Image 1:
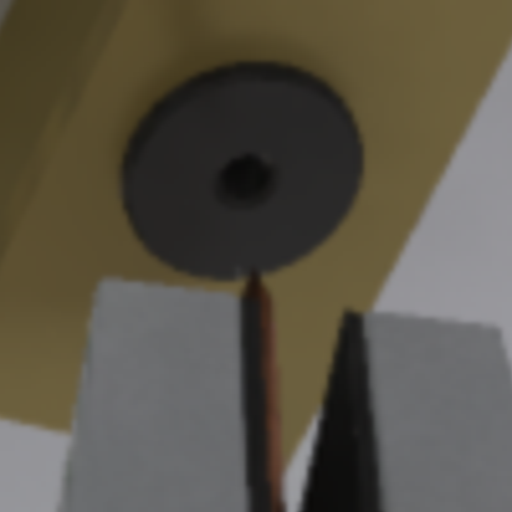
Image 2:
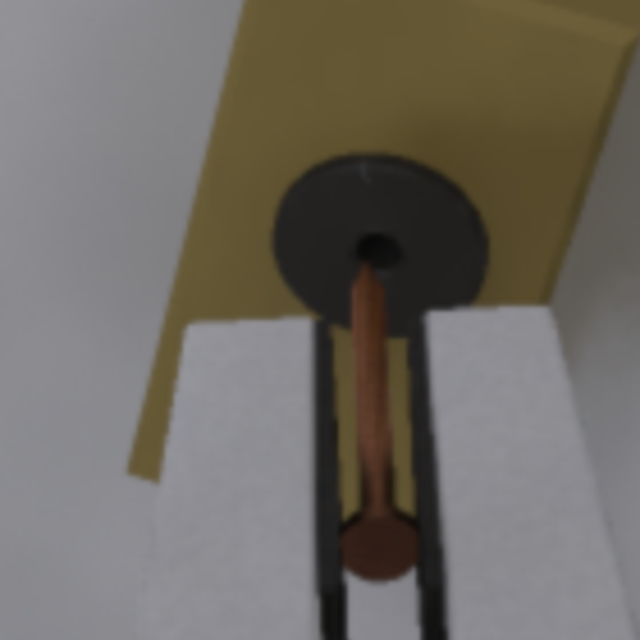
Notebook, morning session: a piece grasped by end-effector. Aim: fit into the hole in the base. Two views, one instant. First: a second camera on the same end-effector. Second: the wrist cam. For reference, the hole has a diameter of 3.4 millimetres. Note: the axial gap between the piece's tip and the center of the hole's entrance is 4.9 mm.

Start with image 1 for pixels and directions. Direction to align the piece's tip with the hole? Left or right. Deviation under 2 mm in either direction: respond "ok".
ok
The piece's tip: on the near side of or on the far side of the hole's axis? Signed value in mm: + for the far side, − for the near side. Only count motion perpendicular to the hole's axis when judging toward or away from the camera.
+2.9
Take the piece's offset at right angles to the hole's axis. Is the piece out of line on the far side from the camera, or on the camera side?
On the far side from the camera, 2.9 mm.
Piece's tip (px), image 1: x=254, y=271
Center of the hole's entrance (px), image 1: x=246, y=181
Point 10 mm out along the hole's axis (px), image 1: x=282, y=277
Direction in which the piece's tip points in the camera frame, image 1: [-0.03, -0.38, 0.92]
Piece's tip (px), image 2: x=366, y=263
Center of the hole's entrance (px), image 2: x=378, y=255
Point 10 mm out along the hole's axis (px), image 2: x=355, y=350
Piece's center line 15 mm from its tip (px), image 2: x=373, y=409
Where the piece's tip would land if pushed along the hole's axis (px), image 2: x=376, y=218
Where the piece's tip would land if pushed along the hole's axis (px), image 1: x=237, y=224
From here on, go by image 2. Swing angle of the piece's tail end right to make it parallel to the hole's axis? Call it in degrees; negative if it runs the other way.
-10
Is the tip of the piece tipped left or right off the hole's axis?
Left
